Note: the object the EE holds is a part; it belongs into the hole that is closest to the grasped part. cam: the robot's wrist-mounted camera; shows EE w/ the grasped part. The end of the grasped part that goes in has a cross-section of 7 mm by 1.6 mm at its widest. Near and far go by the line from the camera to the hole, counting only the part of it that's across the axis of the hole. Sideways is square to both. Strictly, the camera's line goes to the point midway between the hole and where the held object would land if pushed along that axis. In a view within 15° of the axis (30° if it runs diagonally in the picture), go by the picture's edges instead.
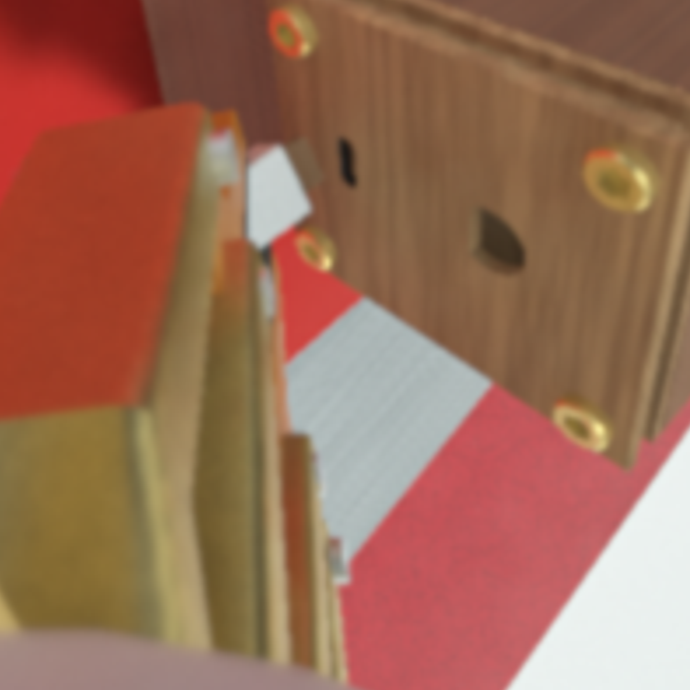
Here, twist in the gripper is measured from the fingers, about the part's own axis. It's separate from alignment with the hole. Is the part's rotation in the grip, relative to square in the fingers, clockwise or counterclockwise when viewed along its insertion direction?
Counterclockwise
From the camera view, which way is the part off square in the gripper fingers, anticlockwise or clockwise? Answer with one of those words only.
anticlockwise
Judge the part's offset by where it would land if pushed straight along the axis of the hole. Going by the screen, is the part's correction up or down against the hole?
The correction is down on the screen.
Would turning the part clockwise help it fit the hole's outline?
Yes.
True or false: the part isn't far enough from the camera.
False
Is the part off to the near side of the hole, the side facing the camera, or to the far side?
far
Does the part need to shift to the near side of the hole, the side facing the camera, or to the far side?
near
